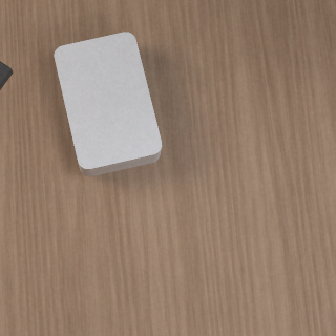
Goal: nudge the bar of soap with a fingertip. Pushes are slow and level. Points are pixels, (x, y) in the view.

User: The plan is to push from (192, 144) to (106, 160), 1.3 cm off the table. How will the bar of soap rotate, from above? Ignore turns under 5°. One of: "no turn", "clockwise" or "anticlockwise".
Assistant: clockwise
